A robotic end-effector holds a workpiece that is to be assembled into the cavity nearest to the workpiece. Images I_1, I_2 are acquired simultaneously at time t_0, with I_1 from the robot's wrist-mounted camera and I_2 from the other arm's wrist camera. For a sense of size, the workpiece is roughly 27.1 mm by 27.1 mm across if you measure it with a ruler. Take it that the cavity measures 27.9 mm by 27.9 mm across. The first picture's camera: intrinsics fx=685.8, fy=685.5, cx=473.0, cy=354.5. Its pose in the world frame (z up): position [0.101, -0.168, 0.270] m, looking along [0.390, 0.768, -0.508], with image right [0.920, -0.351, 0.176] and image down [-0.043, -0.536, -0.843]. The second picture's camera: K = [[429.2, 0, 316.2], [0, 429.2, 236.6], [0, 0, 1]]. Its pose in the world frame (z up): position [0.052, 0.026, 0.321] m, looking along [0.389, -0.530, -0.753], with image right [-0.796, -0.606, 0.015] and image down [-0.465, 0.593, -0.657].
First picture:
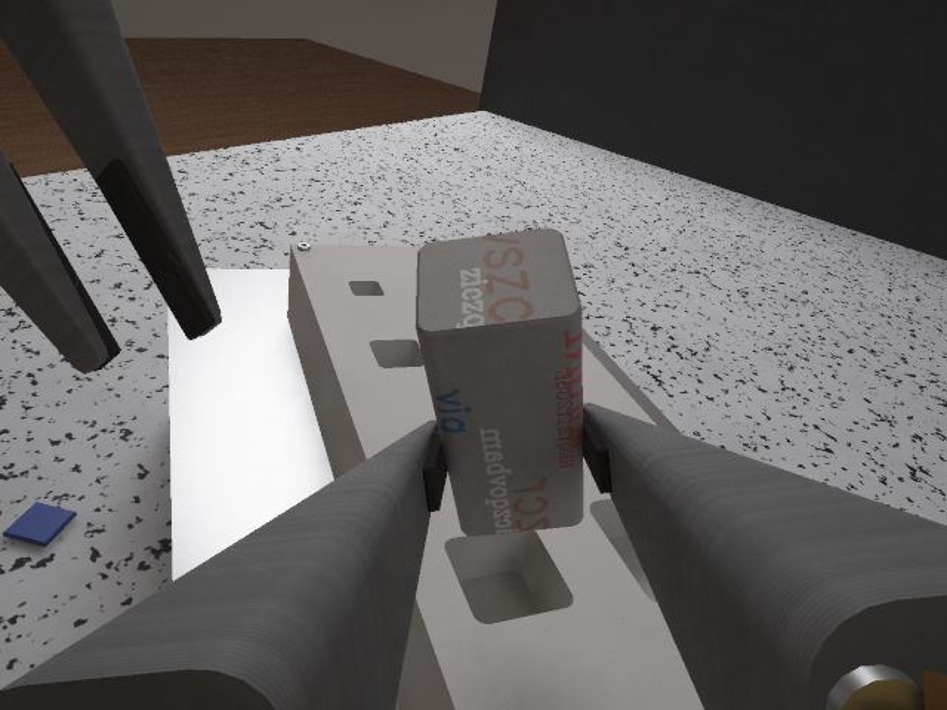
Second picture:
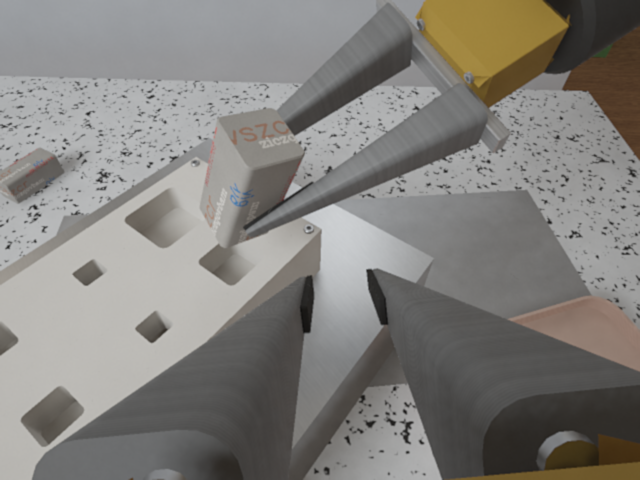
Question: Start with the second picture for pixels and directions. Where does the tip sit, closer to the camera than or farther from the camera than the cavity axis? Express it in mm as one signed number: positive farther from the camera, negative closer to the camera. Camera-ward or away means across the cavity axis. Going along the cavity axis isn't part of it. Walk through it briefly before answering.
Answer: The second picture: tip at (234, 219), cavity at (231, 258)
The first picture: tip at (517, 482), cavity at (507, 571)
Let g be the gap along the axis, d the offset away from the second picture's camera, and s the offset to the right in the second picture
s ≈ 5.5 mm
In the second picture it looks 18.8 mm out along the axis: 0.63 g + 0.77 d - 0.01 s = 18.8
In the first picture it looks -3.7 mm across the axis (right is positive): 1.0 d - 0.02 s = -3.7
Solving: g = 34.3 mm, d = -3.6 mm
Answer: -3.6
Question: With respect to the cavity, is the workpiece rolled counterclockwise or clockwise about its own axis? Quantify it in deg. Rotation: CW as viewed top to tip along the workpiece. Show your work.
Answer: Across its tip, its midline runs from (210, 226) to (257, 211)
Matched to the cavity, that would run from (215, 233) to (252, 206)
So it's rolled about 18° clockwise
Answer: 18 degrees clockwise
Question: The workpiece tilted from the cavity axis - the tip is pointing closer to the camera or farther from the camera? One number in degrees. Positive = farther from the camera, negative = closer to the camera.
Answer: 13
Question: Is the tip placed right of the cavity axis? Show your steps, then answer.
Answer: Tip at (234, 219), cavity at (231, 258)
Gap along the axis ≈ 34.1 mm
Pushed straight in, it lands at (242, 261)
Its miss has a component of 10.1 px right
Scale that way ≈ 1.84 px/mm
Offset = 10.1 / 1.84 = 5.5 mm
Answer: Yes
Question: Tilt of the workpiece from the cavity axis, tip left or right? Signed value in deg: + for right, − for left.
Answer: -16
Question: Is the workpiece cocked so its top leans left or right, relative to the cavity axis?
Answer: Right
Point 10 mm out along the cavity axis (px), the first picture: (515, 544)
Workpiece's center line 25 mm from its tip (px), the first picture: (508, 408)
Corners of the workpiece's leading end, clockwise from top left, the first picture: (459, 445), (565, 433), (582, 524), (463, 536)
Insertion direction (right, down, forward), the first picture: [-0.18, 0.84, 0.51]
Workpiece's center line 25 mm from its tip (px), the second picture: (244, 188)
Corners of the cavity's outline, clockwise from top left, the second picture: (195, 262), (231, 232), (267, 255), (232, 288)
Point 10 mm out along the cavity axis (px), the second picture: (229, 247)
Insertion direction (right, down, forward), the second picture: [-0.02, 0.66, 0.75]
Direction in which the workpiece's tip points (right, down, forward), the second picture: [-0.33, 0.51, 0.79]
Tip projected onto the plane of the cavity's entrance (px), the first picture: (489, 582)
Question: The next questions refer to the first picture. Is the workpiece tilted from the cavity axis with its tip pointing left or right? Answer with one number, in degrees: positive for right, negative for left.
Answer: 13
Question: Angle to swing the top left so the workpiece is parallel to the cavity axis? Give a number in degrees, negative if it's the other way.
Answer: -13
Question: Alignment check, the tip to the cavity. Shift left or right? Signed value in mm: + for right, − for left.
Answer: 3.7
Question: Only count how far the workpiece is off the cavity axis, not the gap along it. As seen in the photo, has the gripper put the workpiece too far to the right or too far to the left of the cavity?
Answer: It has put it too far to the left.
